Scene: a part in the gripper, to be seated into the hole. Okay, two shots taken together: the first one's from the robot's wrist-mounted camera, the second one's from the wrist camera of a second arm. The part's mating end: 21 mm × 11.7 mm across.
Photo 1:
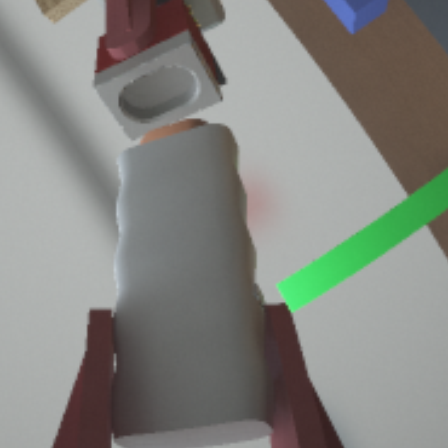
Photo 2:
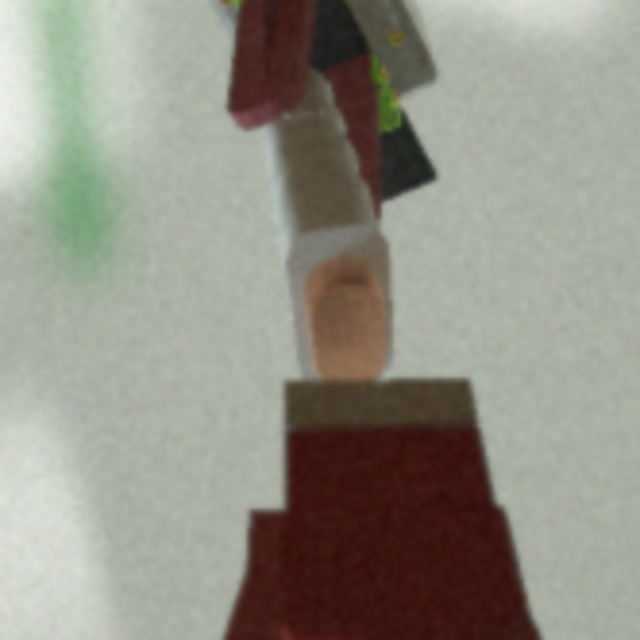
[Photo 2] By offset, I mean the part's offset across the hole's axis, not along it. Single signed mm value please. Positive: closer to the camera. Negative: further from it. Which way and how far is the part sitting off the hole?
3.6
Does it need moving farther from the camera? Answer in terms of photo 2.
Yes.
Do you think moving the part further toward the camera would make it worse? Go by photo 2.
Yes
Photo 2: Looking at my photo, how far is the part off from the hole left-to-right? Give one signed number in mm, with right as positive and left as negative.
-1.6 mm
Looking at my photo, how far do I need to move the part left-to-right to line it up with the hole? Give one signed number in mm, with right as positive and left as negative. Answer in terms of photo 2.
+1.6 mm
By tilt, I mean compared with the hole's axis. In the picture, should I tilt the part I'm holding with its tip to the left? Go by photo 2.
Yes
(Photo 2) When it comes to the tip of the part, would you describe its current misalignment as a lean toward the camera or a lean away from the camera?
Toward
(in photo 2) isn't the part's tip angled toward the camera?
yes
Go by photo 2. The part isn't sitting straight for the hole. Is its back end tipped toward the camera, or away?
Away
